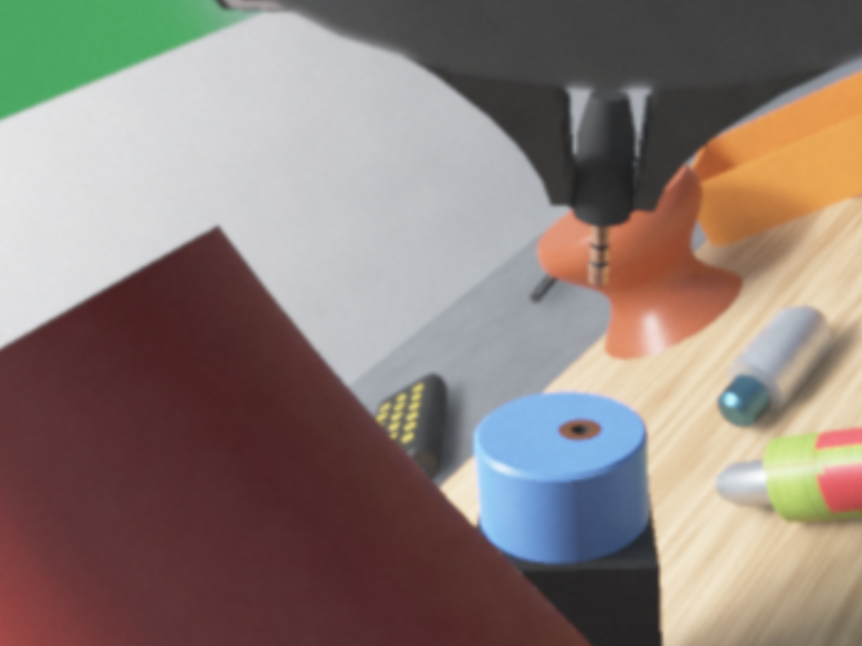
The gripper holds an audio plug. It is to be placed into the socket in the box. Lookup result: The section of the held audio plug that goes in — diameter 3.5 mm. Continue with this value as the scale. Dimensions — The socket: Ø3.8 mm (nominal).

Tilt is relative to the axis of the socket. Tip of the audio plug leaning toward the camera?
No
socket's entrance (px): (579, 429)
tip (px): (597, 283)
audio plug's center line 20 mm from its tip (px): (603, 183)
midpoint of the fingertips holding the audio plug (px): (603, 193)
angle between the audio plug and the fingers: 48.0°
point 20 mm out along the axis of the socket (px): (575, 331)
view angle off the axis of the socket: 61.5°
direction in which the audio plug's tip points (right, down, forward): [-0.03, 0.91, 0.42]
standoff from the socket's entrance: 29.3 mm
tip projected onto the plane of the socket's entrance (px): (603, 428)
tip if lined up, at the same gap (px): (572, 284)
